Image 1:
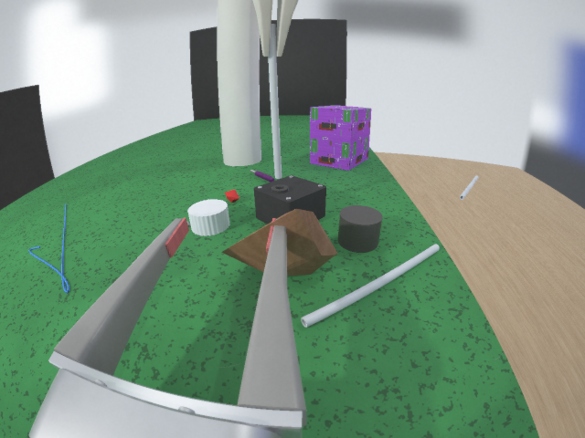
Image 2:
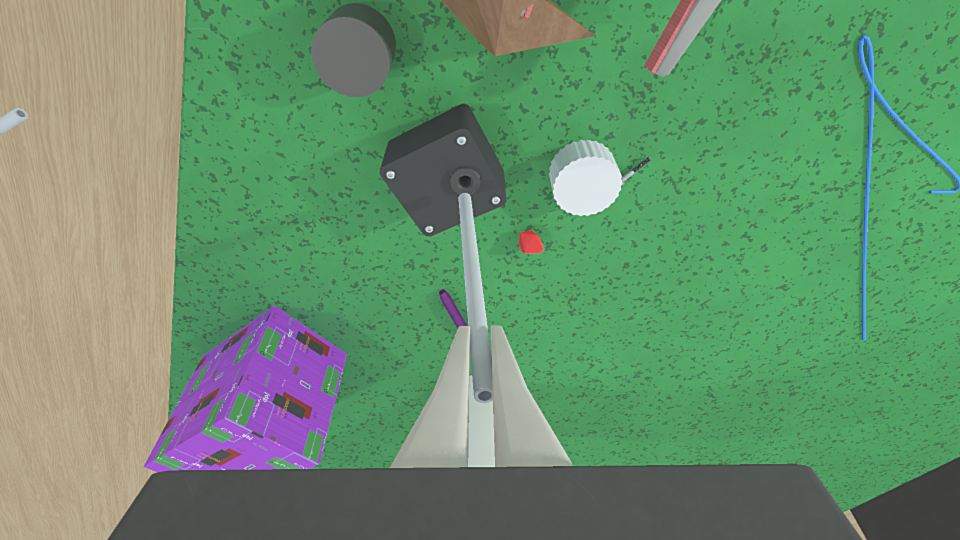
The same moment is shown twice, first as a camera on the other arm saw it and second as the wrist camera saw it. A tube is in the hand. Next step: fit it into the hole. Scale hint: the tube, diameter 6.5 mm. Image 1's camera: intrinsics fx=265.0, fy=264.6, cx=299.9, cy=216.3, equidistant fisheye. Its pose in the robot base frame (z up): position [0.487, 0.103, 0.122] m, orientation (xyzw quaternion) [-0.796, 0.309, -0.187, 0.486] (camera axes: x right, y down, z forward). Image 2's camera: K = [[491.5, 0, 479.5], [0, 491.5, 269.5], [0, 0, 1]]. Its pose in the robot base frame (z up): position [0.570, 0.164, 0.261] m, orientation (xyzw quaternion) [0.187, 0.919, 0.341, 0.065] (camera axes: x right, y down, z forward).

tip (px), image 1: [278, 177]
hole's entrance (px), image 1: [279, 187]
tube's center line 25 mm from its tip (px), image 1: [277, 152]
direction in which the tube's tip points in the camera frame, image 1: [0.01, 0.81, 0.59]
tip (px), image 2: [464, 198]
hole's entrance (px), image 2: [465, 182]
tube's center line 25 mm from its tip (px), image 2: [466, 220]
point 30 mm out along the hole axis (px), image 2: [464, 214]
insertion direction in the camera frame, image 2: [-0.01, -0.65, 0.76]
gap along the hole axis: 0.0086 m
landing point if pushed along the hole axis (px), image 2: [464, 189]
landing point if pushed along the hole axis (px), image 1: [278, 185]

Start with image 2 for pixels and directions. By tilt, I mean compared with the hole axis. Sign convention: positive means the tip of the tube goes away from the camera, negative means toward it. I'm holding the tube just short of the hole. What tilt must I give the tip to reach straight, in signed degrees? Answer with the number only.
-8.1

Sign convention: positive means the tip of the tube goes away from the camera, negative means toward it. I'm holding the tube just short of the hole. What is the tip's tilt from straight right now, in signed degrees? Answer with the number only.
8.1

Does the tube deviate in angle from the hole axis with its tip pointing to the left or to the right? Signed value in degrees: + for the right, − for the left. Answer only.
-3.1

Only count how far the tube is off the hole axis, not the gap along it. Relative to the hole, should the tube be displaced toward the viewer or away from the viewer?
Toward the viewer

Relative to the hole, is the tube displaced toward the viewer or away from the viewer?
Away from the viewer

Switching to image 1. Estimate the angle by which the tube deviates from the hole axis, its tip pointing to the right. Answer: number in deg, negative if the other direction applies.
+1.4

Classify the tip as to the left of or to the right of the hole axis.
left
